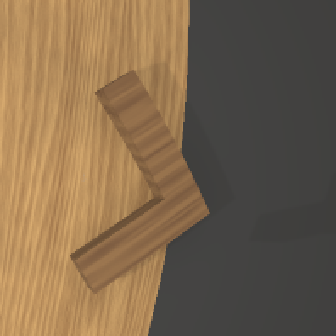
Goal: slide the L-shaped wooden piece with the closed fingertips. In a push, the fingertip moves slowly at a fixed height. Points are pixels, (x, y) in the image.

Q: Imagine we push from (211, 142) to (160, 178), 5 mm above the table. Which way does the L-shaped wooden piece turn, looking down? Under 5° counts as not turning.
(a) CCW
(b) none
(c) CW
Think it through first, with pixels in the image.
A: In the image, it goes mostly left.
The center of mass is at (144, 189).
The push's line passes through the center of mass.
Pushing left, through the center of mass, slides it with almost no turn.
Answer: b
